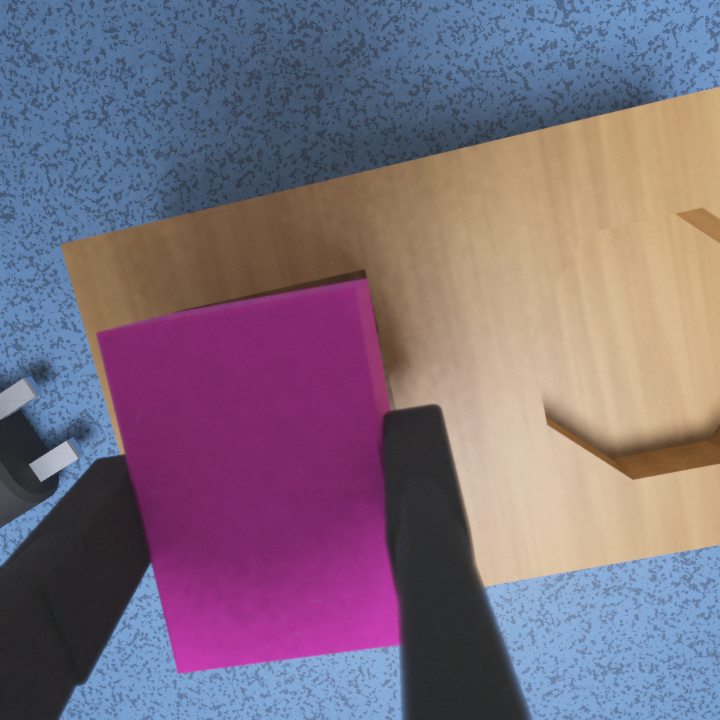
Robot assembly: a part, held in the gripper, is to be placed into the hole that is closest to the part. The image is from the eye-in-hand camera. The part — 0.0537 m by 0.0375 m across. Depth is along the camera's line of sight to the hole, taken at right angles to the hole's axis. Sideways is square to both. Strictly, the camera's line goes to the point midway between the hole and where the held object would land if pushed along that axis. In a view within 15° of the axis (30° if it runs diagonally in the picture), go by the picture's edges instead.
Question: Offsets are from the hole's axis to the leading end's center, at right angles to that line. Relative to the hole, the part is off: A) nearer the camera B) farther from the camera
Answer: A

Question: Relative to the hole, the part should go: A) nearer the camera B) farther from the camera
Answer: B

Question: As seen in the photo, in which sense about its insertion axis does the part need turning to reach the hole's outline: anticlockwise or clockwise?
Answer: anticlockwise
